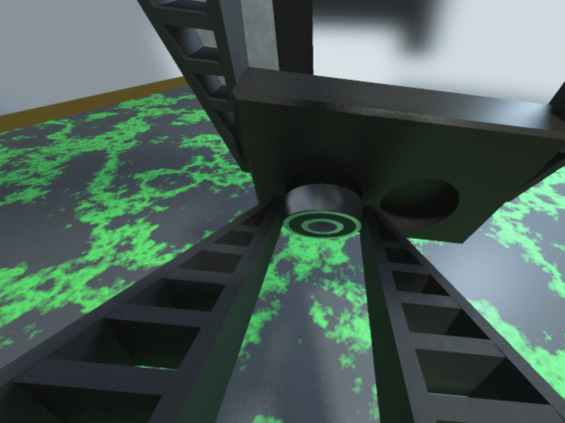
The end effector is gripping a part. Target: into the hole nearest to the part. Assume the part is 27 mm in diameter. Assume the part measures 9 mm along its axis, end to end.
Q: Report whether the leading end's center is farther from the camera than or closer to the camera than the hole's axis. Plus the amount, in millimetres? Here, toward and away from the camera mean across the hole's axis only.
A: farther, 0.1 mm

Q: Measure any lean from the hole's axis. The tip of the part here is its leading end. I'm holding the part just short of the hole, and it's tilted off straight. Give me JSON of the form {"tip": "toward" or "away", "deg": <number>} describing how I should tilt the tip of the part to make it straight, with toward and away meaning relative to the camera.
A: {"tip": "away", "deg": 14.8}

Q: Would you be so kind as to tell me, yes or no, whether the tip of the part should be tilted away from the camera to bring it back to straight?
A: Yes

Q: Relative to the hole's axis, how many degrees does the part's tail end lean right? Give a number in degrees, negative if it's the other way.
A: 4.0

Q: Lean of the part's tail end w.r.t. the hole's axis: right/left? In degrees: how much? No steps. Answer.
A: right, 4.0°

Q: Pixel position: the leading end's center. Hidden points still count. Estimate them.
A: (323, 203)

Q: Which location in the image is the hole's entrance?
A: (324, 196)

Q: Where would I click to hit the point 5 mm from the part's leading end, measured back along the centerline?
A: (322, 216)

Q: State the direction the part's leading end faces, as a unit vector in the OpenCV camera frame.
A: [0.03, -0.93, 0.35]

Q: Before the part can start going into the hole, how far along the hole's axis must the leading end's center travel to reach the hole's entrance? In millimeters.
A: 3.7 mm

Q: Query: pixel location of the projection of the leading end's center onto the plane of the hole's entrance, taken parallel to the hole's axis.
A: (324, 196)
